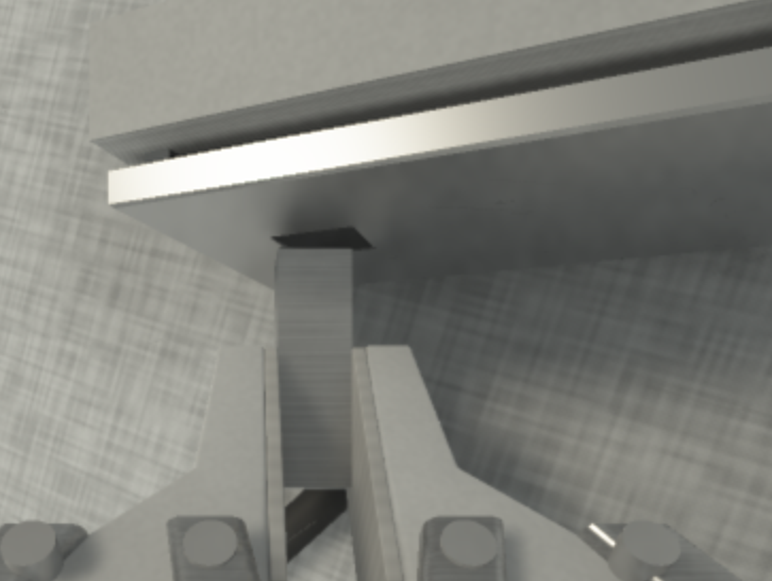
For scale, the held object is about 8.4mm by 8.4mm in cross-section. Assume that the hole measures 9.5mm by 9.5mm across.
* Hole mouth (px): [324, 243]
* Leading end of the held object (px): [311, 256]
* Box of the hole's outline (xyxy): [271, 227, 374, 257]
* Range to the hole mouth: 8.9 cm
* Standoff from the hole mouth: 1.5 mm
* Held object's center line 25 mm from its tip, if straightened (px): [311, 467]
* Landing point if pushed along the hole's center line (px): [311, 244]
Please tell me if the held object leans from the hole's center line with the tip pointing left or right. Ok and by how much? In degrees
0°
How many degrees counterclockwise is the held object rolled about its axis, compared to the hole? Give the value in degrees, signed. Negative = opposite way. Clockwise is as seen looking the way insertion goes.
-24
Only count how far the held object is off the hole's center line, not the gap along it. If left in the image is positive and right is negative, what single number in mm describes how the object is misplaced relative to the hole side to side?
+1.5 mm
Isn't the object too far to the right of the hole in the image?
No
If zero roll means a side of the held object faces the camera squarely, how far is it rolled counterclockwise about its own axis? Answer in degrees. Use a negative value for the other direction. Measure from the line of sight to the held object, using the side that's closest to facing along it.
-5
